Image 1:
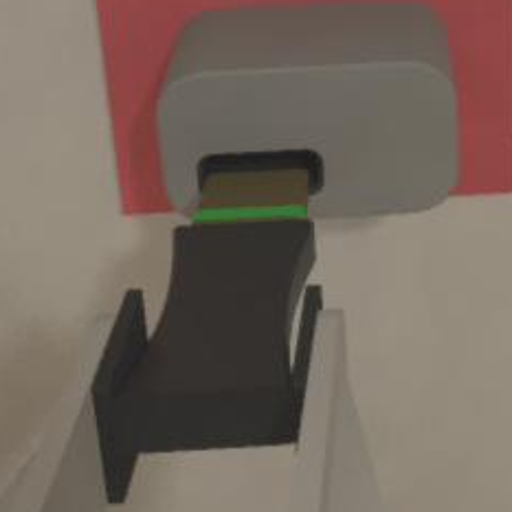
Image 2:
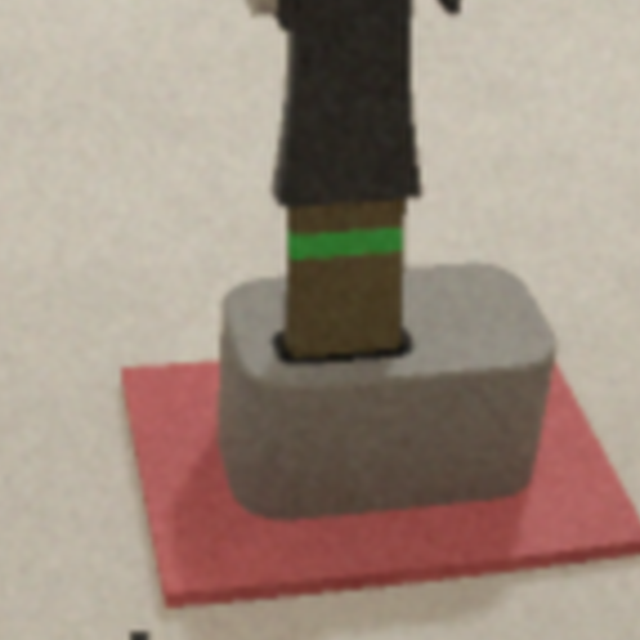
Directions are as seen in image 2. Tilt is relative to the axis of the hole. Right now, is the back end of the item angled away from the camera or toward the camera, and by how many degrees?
Away from the camera, 9 degrees
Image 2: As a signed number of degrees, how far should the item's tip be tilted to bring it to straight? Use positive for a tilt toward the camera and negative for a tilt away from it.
-9°
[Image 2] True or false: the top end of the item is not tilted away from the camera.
False
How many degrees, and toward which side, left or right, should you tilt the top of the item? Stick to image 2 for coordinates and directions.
3 degrees, right
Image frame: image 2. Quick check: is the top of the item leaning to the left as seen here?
Yes.
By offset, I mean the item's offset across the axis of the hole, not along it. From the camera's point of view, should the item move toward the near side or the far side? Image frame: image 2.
Toward the far side.
